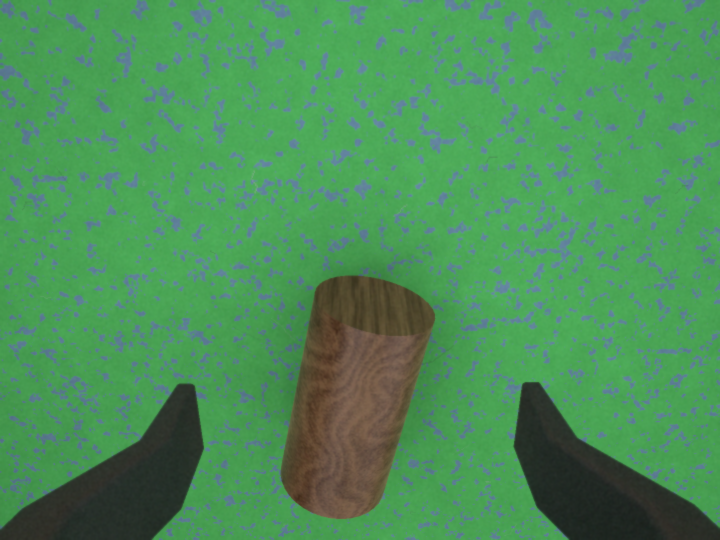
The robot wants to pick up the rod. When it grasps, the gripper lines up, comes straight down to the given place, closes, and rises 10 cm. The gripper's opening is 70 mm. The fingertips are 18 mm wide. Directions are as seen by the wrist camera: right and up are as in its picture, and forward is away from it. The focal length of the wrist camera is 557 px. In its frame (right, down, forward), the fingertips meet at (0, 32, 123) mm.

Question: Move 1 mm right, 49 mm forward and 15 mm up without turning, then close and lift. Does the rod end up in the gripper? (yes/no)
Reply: no
